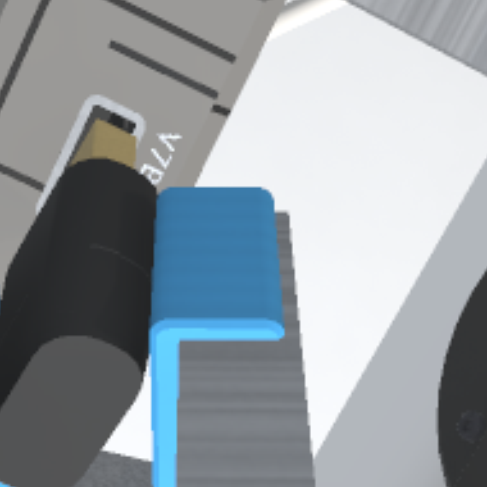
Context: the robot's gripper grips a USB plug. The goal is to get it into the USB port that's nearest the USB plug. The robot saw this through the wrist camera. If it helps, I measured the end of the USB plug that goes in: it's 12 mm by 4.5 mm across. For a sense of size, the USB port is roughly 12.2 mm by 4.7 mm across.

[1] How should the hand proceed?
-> Swing the USB plug's tail end 3 degrees right and 21 degrees toward the top of the picture, pivoting on its tip. Roll it 2 degrees counterclockwise, as seen from its tail end. Then guide it straight in.

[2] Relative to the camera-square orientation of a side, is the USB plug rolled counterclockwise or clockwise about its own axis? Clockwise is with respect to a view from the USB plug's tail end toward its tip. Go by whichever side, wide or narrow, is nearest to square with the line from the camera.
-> clockwise

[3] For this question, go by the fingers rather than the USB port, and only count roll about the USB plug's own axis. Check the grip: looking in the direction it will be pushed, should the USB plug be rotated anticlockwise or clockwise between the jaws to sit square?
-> It should be rotated anticlockwise between the jaws.

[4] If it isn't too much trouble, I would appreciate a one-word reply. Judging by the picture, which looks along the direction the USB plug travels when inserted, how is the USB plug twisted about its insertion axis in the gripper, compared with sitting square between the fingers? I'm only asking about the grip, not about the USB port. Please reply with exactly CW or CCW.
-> CW

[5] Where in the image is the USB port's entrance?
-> (90, 167)

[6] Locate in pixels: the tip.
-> (90, 173)

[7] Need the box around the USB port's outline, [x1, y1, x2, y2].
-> [44, 103, 137, 230]

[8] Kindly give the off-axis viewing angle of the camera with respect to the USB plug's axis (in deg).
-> 31 degrees

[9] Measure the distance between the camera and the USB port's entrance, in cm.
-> 13.4 cm

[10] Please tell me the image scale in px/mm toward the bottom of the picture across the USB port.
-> 9.7

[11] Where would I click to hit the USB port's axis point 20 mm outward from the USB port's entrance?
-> (85, 208)

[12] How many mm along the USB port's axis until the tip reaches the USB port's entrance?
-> Hard to tell from nearly end-on: roughly 0 to 15 mm. A side view would settle it.

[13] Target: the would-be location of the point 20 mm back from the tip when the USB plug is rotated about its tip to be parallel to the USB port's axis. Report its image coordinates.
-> (84, 215)

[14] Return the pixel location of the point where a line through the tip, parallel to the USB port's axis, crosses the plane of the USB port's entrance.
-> (91, 168)
